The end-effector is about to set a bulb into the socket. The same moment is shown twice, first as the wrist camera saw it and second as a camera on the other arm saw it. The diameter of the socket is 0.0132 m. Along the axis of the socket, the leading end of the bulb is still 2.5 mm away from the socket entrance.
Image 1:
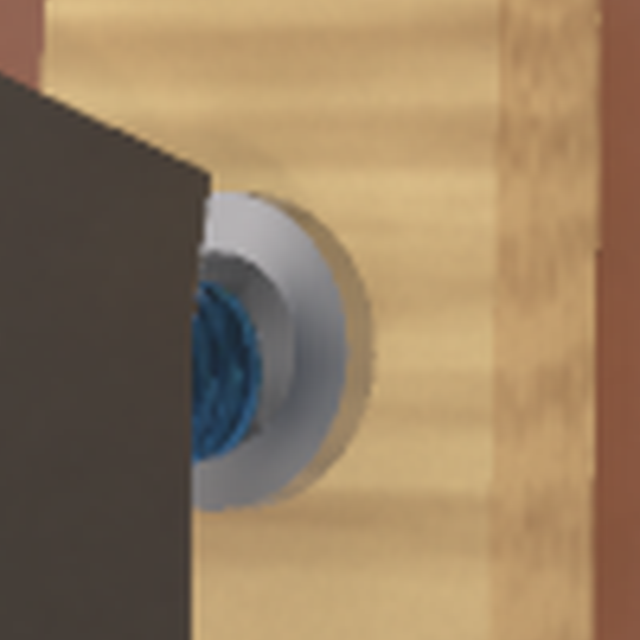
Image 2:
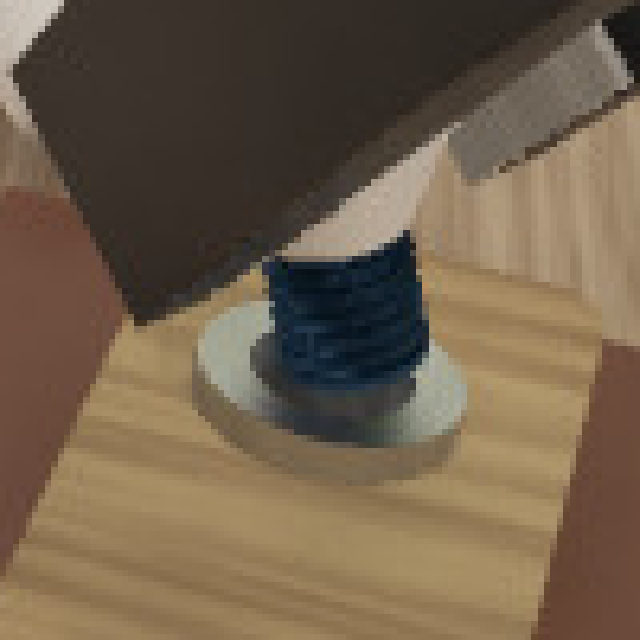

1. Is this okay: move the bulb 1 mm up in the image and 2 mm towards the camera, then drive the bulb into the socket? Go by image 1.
No. That move goes the wrong way. Swing the bulb's back end 19° towards the camera, pivoting on its leading end. Shift the bulb 1 mm up in the image and 2 mm away from the camera. Then slide it straight in.

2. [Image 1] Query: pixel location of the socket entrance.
(211, 349)

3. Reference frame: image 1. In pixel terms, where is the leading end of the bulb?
(210, 370)

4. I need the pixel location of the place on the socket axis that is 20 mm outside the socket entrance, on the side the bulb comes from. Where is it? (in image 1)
(32, 352)

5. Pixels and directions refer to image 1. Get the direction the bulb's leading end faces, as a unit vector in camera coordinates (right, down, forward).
[0.74, 0.08, 0.67]

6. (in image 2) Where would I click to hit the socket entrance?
(331, 370)

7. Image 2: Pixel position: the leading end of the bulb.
(355, 357)

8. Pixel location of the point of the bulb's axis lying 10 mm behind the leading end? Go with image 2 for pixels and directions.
(336, 245)

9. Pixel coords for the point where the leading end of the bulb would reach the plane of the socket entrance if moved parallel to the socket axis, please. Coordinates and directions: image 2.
(349, 383)

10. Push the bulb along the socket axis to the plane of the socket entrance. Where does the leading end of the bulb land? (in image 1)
(231, 369)
